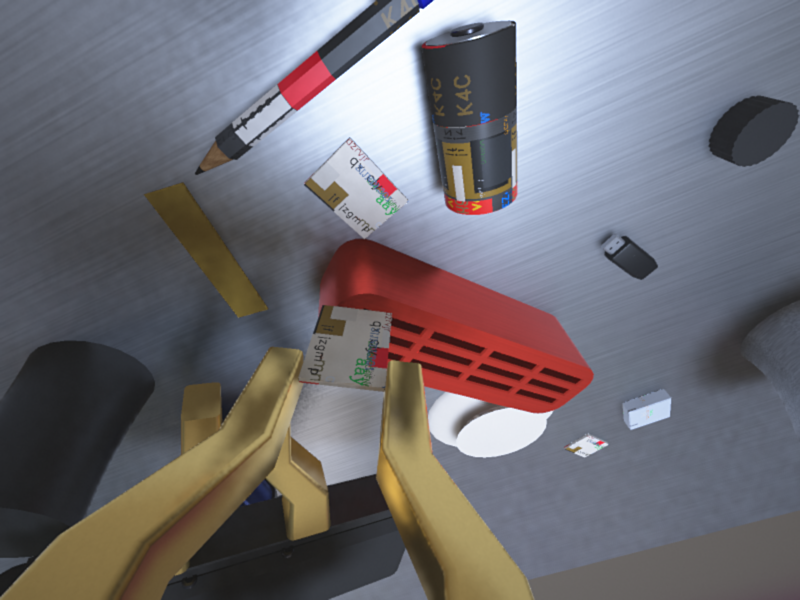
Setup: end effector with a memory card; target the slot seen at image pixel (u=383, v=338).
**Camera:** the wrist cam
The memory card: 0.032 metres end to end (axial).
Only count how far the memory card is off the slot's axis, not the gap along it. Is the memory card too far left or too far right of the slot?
left
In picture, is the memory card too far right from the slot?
No
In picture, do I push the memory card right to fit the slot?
Yes
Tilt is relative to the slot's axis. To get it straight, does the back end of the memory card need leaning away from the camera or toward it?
Away from the camera
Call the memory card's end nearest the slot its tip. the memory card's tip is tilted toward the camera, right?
no
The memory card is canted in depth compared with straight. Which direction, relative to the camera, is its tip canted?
Away from the camera
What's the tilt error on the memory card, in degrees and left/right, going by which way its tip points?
9.7° right
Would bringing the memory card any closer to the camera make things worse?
Yes
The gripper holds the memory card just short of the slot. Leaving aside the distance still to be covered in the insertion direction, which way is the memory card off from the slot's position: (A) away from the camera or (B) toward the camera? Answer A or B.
B
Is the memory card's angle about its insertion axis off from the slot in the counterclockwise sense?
Yes.
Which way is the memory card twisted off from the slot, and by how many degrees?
Counterclockwise, 22.2°
